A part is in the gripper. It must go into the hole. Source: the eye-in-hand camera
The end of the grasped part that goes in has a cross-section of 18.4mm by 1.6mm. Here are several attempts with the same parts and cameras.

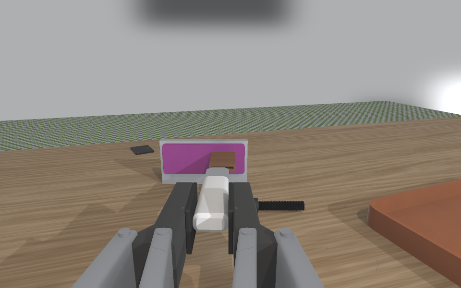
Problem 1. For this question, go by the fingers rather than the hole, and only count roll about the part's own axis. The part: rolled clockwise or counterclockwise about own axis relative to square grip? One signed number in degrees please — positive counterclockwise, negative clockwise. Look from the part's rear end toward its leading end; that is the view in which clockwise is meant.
-0.4

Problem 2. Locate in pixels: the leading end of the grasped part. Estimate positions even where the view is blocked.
x=218, y=167

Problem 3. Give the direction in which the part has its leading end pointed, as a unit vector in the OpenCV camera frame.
[-0.01, -0.17, 0.98]

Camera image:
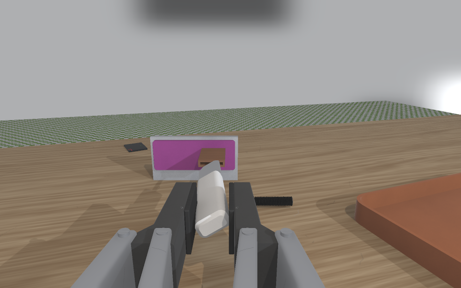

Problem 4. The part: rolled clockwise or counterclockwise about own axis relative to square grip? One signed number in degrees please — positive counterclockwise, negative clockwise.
29.5

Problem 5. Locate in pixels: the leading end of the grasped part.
x=209, y=163

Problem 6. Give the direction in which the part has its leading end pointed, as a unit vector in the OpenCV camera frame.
[-0.09, -0.21, 0.97]

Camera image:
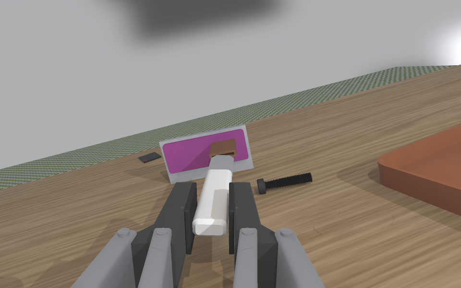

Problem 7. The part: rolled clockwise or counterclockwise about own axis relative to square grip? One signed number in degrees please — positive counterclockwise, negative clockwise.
0.0

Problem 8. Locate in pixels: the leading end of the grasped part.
x=223, y=155

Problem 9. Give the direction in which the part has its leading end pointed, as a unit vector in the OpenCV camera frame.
[0.04, -0.30, 0.95]

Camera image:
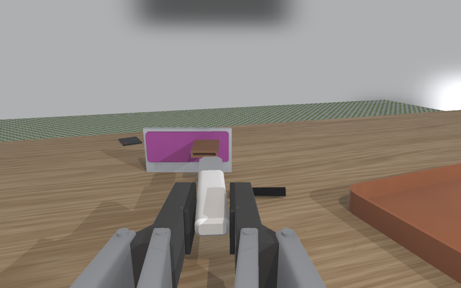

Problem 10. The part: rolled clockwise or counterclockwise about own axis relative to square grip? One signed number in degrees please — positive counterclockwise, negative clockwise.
0.0

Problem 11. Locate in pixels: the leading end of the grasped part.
x=210, y=156

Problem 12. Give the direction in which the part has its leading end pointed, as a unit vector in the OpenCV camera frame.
[-0.07, -0.28, 0.96]

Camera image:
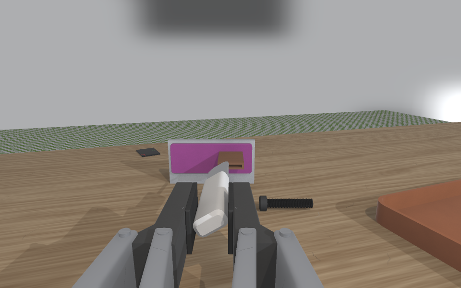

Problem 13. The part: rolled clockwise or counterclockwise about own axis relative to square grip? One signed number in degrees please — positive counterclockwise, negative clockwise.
30.6

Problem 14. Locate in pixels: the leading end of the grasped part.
x=219, y=165

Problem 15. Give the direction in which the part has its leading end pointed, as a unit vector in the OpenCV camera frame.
[0.00, -0.20, 0.98]

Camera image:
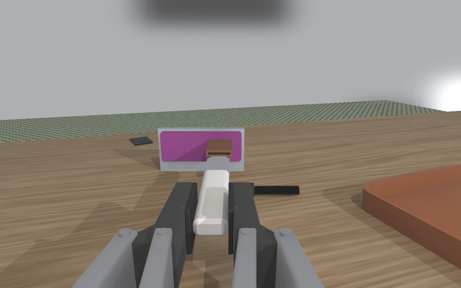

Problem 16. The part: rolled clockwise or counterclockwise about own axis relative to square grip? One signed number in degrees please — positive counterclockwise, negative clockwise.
0.0

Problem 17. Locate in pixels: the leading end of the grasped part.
x=218, y=156

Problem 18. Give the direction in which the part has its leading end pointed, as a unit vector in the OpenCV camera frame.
[0.00, -0.29, 0.96]

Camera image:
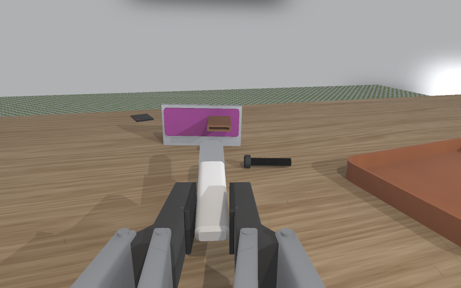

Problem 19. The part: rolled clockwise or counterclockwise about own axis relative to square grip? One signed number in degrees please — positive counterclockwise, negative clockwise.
-0.3

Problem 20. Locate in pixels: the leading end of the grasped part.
x=211, y=140

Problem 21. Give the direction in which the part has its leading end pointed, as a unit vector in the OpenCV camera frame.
[-0.06, -0.44, 0.89]

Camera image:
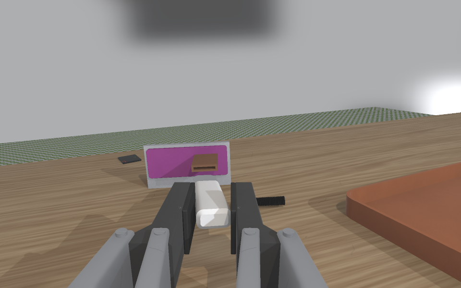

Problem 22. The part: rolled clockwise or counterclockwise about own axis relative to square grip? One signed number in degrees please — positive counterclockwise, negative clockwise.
0.8

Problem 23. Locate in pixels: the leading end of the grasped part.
x=203, y=175

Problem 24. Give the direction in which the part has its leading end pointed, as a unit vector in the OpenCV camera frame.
[-0.13, -0.09, 0.99]
